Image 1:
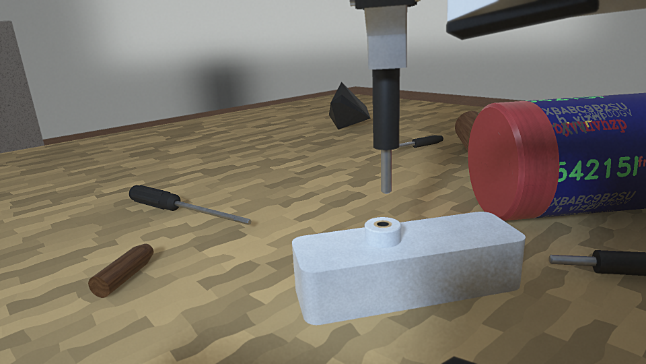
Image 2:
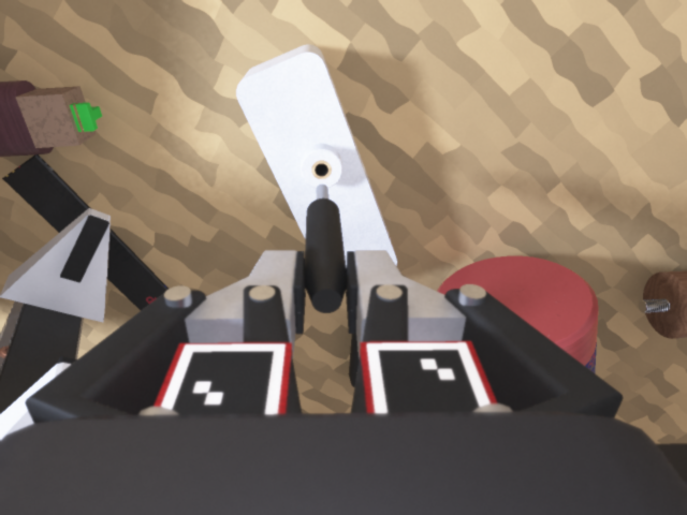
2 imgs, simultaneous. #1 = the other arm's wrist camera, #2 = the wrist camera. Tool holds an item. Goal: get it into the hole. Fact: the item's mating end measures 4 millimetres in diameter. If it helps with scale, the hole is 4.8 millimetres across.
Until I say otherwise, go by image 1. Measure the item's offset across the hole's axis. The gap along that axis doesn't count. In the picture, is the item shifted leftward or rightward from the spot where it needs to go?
It's shifted rightward.
